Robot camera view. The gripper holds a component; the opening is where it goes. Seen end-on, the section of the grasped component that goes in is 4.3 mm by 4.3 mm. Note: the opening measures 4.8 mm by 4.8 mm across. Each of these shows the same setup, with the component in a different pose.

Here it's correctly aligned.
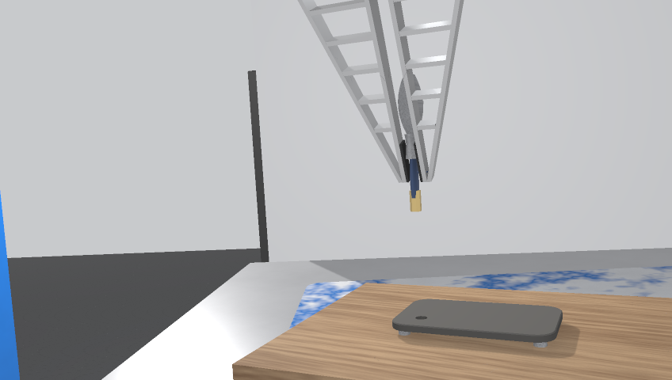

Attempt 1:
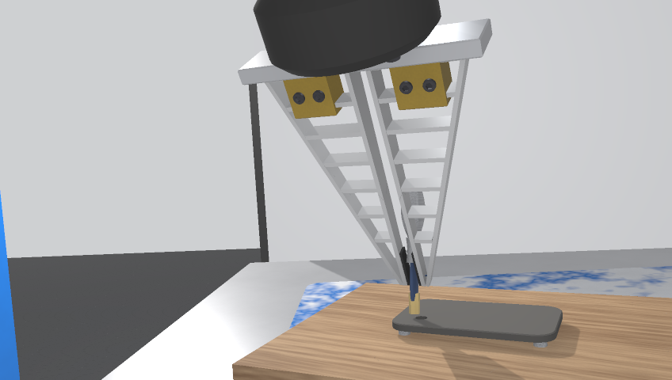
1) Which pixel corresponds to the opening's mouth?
(421, 317)

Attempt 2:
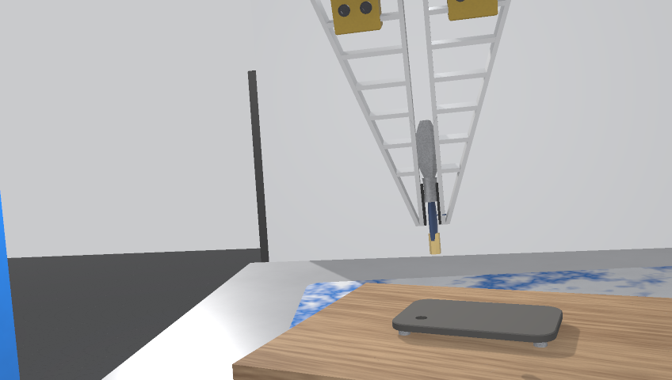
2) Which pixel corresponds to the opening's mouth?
(421, 317)

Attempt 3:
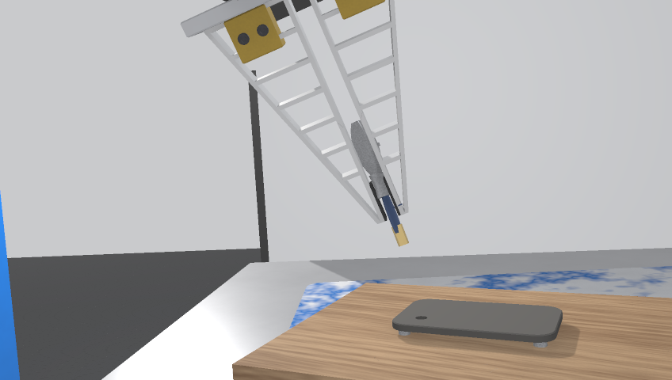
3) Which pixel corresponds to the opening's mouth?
(421, 317)

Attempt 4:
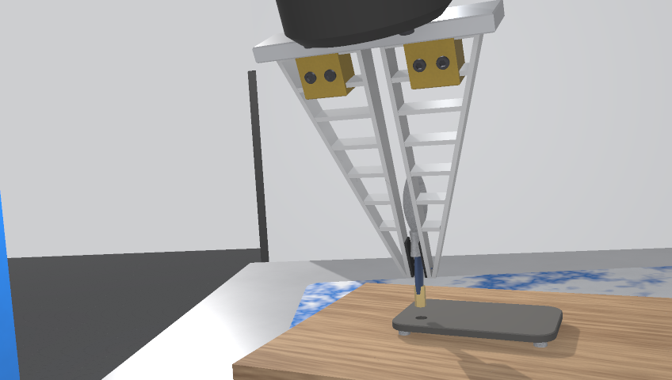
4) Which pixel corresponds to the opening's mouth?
(421, 317)

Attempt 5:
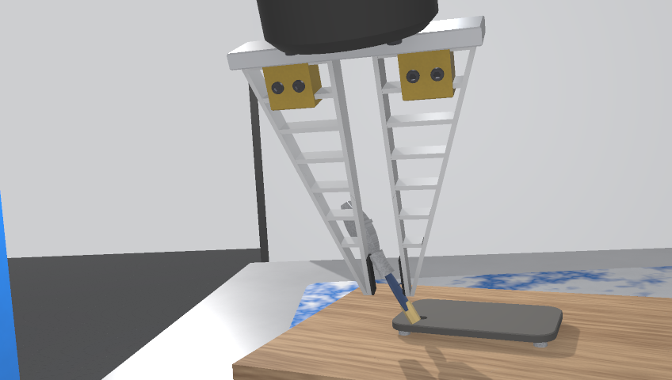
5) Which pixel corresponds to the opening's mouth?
(421, 317)

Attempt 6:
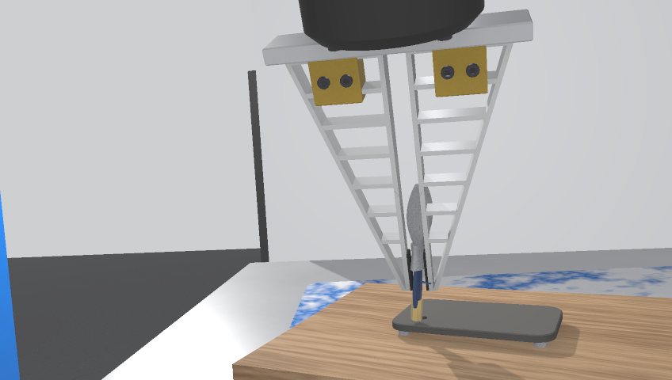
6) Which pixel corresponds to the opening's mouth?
(421, 317)

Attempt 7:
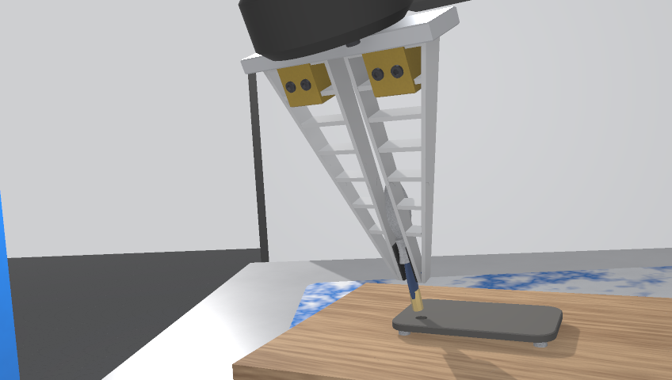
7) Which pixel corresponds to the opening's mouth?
(421, 317)
